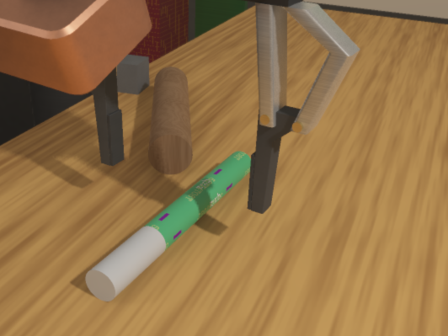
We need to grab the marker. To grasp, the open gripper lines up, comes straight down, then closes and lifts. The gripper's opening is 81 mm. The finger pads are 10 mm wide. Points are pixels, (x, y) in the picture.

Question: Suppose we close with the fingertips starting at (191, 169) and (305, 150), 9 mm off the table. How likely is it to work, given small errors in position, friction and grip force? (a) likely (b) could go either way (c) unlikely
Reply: c
